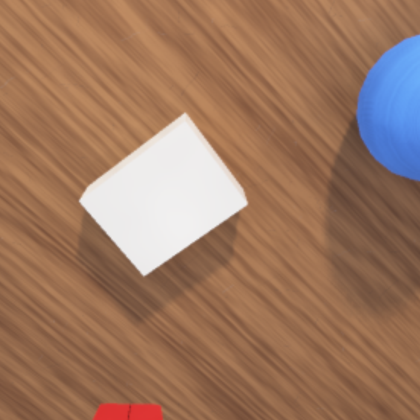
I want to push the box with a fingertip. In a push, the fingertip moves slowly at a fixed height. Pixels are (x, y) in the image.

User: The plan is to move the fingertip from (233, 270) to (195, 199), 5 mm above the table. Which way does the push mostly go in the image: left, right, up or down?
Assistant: up

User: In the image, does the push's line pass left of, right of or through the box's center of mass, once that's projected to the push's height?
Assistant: Right of it

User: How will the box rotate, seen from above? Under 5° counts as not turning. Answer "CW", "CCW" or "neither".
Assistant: CCW
